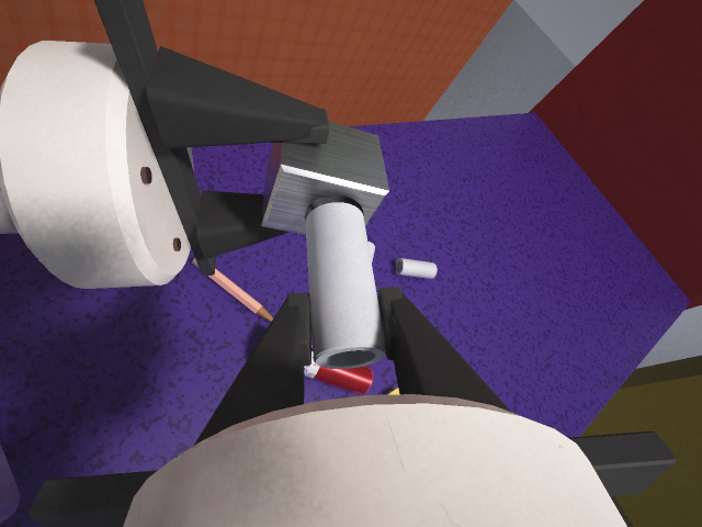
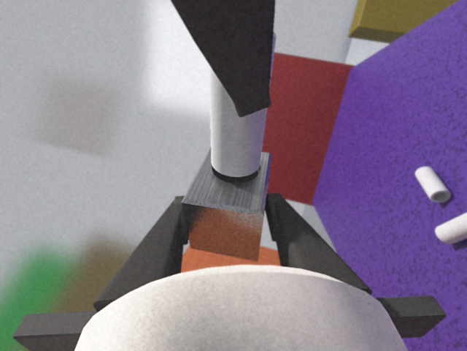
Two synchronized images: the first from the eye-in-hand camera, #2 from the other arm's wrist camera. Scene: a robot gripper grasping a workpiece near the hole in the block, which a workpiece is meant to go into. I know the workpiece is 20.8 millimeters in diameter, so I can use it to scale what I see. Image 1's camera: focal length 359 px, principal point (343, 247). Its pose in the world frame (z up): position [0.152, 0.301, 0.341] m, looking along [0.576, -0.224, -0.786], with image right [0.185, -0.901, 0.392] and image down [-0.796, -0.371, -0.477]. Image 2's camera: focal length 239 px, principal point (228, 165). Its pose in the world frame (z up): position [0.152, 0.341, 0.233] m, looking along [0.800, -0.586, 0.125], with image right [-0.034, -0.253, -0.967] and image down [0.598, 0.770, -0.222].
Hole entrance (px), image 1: (334, 216)
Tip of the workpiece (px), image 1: (334, 221)
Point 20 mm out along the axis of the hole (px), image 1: (337, 261)
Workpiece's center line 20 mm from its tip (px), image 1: (340, 269)
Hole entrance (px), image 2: (236, 166)
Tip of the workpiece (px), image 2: (235, 161)
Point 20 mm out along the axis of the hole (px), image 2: (236, 126)
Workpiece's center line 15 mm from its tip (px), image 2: (237, 130)
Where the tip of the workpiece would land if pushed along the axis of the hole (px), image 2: (235, 166)
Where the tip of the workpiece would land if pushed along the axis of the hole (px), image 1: (334, 215)

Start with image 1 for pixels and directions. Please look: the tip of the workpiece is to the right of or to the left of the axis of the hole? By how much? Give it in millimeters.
0.0 mm

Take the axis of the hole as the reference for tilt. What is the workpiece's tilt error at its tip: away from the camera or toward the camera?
The tip is off by 3° toward the camera.

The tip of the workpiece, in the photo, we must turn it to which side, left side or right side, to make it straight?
right

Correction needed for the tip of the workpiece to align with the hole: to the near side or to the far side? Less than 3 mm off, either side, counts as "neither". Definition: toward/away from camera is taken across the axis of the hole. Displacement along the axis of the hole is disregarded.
neither
